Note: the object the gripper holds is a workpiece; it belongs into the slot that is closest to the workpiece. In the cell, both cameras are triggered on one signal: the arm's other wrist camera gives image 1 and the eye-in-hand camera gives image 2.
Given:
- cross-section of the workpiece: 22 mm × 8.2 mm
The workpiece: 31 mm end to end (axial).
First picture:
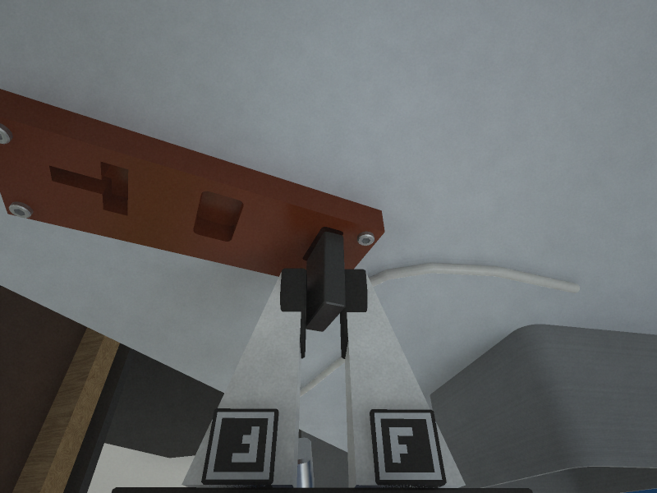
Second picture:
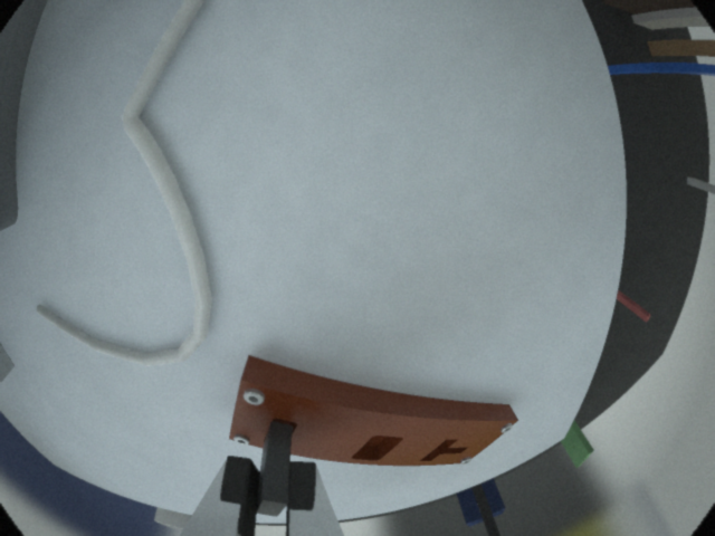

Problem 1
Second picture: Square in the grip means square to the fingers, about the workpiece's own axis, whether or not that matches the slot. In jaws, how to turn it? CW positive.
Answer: -20°
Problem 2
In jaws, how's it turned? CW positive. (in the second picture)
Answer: +20°
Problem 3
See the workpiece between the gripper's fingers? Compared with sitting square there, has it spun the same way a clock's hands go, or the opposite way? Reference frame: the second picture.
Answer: It has spun the same way as a clock's hands, by 20°.
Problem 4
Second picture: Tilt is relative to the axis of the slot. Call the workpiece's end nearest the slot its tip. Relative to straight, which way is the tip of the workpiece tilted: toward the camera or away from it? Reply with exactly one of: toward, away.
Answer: away
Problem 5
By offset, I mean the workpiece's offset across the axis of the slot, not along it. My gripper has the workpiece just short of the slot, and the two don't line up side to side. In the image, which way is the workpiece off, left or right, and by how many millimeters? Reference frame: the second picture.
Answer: Left, 0.8 mm
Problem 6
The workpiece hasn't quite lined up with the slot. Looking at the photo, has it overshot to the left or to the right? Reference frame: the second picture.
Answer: It has overshot to the left.
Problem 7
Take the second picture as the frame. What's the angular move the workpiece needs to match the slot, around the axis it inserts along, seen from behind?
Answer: 3 degrees clockwise
